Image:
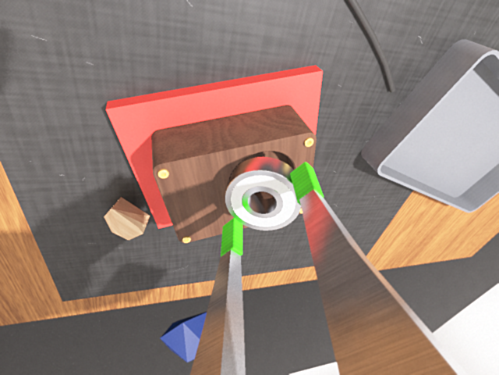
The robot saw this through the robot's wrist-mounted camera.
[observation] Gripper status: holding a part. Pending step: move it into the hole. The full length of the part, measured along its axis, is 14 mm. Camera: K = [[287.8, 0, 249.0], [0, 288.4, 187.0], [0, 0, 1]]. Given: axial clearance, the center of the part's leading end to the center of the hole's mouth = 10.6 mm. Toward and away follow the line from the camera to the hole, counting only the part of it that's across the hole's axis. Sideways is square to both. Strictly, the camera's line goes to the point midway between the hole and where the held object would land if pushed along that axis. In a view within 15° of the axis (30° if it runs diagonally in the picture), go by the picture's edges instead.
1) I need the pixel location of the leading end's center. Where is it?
(264, 188)

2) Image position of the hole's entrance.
(262, 180)

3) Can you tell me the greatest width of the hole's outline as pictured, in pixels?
69 px

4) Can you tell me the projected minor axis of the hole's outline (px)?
49 px

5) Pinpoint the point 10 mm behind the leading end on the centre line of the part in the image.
(263, 198)

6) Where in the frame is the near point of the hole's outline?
(251, 156)

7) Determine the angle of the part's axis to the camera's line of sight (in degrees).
37°

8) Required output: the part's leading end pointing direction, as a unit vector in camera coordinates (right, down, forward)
[0.14, -0.59, 0.80]

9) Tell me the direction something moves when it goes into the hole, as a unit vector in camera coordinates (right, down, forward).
[-0.26, -0.65, 0.71]

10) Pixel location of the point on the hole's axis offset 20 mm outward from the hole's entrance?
(272, 202)

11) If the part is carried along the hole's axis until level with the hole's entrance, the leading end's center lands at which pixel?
(259, 176)

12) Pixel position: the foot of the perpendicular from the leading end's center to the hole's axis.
(267, 191)

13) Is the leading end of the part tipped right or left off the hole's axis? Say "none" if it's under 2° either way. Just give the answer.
right

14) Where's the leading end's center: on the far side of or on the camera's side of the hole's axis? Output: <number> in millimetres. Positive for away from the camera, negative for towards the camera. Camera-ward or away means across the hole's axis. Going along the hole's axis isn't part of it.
-4

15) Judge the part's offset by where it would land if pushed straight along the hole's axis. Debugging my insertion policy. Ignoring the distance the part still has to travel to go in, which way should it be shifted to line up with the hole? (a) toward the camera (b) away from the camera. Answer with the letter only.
b

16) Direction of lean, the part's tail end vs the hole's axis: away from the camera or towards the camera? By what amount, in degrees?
towards, 14°

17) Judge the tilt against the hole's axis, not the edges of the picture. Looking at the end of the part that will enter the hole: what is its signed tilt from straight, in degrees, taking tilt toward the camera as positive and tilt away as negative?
-14°
